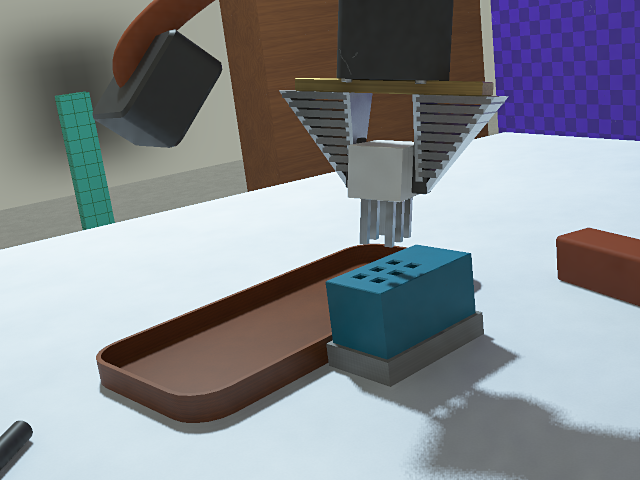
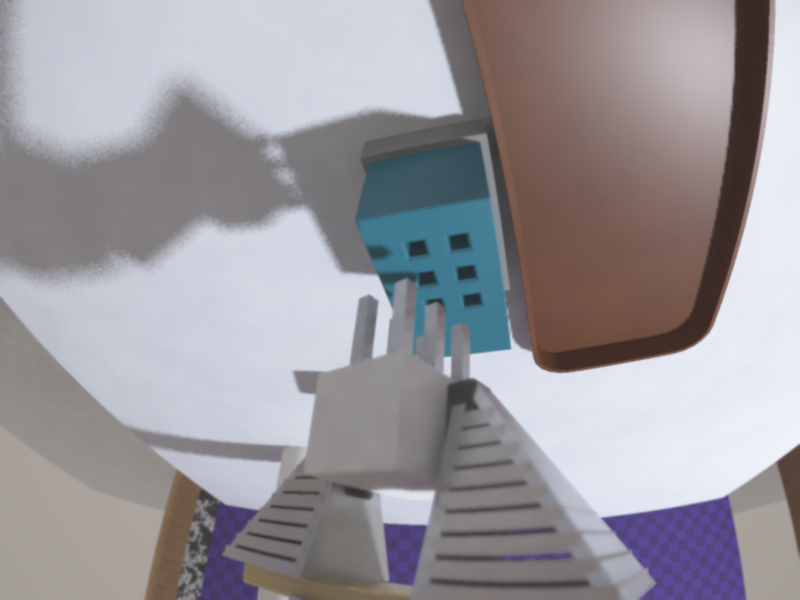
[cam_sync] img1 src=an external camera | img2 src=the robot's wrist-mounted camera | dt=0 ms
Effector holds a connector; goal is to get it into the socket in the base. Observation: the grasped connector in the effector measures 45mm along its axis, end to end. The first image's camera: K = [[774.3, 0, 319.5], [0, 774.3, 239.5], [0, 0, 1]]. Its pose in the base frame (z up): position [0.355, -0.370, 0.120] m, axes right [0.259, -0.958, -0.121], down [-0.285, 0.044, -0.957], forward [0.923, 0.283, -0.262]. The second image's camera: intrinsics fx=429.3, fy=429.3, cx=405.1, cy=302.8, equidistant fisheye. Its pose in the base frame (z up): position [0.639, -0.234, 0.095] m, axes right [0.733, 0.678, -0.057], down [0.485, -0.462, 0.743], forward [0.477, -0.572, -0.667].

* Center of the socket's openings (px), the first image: [386, 270]
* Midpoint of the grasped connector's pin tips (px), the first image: [385, 240]
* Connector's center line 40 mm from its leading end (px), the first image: [389, 154]
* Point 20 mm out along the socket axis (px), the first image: [382, 231]
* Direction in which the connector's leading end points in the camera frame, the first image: [-0.02, 0.98, 0.20]
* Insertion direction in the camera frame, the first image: [0.12, 0.96, 0.26]
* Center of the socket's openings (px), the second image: [445, 277]
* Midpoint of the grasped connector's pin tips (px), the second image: [416, 314]
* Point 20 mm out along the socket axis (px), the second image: [445, 330]
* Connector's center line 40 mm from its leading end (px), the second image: [406, 467]
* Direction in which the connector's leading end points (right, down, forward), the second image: [0.07, -0.84, 0.54]
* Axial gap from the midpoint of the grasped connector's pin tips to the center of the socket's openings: 17.7 mm
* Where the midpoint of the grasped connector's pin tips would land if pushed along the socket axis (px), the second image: [419, 267]
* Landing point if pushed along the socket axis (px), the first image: [389, 276]
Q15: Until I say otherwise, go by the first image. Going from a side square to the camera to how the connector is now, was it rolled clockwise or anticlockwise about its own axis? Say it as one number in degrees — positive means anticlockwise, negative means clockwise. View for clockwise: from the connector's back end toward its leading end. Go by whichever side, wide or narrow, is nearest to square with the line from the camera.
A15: -19
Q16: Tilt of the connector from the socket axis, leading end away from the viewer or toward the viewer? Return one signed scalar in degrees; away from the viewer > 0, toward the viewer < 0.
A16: -4
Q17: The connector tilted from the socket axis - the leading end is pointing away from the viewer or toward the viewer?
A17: Toward
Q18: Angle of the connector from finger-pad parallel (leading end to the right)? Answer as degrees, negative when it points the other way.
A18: 0
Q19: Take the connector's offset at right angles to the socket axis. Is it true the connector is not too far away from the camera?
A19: Yes
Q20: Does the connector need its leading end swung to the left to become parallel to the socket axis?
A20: No
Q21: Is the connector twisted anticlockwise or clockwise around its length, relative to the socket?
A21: Anticlockwise
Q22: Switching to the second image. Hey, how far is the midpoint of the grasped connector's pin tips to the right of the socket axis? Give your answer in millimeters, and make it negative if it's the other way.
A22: -7.8
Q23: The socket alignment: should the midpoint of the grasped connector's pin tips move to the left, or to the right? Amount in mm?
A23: Right, 7.8 mm
